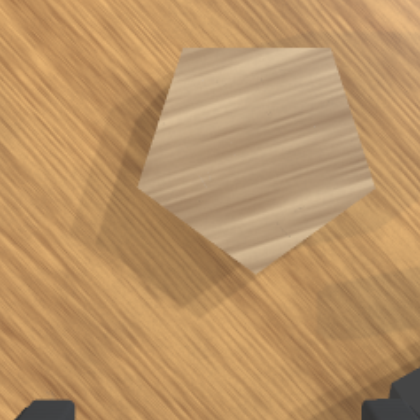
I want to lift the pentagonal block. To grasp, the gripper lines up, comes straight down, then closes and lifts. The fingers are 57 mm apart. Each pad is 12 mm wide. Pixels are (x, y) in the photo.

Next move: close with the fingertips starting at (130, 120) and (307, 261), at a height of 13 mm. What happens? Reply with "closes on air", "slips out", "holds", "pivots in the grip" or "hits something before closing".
holds
